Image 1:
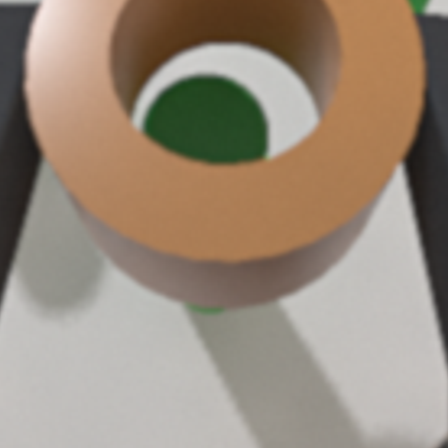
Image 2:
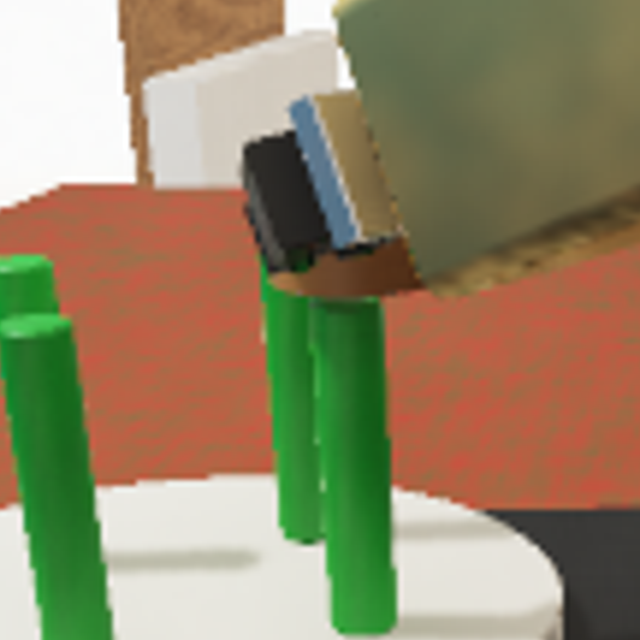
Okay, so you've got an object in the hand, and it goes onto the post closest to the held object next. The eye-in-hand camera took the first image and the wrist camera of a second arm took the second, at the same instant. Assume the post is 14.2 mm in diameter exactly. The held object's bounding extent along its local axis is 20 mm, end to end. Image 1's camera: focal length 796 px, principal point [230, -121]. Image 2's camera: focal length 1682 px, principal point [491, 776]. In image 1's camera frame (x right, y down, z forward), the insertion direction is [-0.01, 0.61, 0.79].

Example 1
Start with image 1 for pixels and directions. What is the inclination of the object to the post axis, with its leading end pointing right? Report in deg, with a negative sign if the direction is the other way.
0.4

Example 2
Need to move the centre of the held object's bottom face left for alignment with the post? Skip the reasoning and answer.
Yes

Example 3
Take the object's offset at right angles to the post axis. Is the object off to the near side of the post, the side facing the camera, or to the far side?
near
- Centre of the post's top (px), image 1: [205, 131]
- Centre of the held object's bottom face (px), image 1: [225, 131]
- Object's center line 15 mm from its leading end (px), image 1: [225, 71]
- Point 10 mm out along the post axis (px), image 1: [203, 94]
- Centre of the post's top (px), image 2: [346, 297]
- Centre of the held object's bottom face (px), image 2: [357, 278]
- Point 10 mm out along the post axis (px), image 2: [343, 243]
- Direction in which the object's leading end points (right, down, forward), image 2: [0.02, 0.88, 0.48]
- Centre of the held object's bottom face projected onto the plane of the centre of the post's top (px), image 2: [358, 295]
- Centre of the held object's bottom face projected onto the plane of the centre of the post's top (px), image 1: [225, 142]

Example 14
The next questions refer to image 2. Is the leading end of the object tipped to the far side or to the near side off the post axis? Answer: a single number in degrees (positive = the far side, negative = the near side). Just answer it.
0.3
